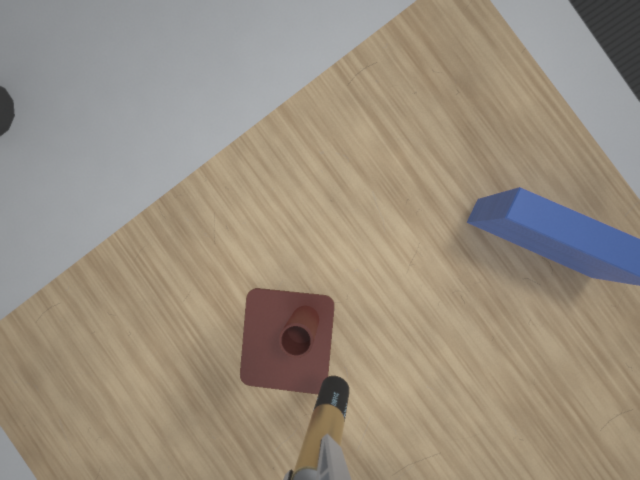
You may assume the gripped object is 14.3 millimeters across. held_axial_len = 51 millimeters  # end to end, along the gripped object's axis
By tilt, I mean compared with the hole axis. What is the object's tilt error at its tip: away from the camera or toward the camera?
The tip is off by 9° toward the camera.
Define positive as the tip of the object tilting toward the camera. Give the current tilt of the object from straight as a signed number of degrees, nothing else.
9
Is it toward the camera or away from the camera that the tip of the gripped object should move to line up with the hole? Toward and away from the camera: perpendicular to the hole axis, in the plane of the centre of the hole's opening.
toward
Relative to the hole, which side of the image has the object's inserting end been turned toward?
Right
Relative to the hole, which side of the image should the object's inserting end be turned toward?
Left
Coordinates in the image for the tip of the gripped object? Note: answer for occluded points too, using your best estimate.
[335, 388]
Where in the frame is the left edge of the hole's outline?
[281, 337]
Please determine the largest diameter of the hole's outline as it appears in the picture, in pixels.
30
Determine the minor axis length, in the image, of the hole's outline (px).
29
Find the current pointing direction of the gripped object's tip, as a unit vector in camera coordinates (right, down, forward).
[0.20, -0.16, 0.97]
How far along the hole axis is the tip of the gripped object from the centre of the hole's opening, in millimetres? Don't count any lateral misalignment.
4.7 mm
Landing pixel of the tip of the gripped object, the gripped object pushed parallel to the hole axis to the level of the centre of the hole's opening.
[335, 383]
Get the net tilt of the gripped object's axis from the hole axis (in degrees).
11
